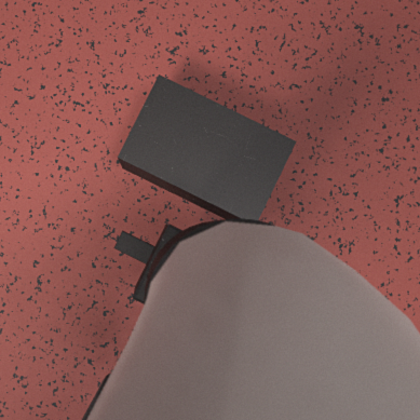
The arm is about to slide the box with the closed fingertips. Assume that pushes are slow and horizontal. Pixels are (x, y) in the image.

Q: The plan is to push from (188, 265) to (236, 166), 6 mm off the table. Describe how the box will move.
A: It slides, and turns counterclockwise by about 30° (seen from above).
